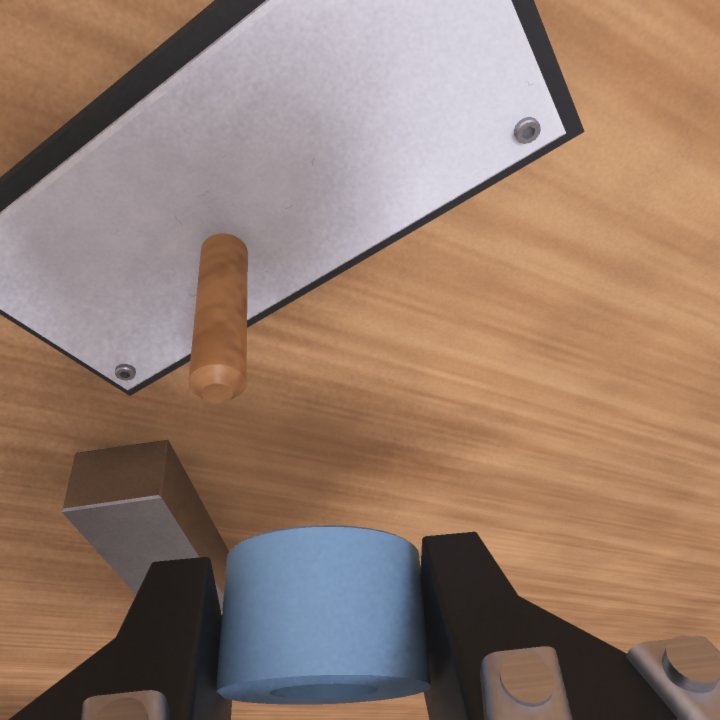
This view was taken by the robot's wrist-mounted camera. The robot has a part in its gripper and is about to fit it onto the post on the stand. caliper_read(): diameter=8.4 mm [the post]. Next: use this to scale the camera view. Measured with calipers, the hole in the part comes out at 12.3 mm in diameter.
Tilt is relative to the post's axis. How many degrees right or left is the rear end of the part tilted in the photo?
4° left.
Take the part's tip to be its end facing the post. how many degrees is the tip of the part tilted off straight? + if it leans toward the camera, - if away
+8°
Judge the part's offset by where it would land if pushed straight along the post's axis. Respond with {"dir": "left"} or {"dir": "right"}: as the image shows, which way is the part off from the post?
{"dir": "right"}
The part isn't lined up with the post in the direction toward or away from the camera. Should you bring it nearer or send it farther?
Nearer
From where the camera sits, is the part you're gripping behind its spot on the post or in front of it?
Behind
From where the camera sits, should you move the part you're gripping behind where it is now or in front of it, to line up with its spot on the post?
In front
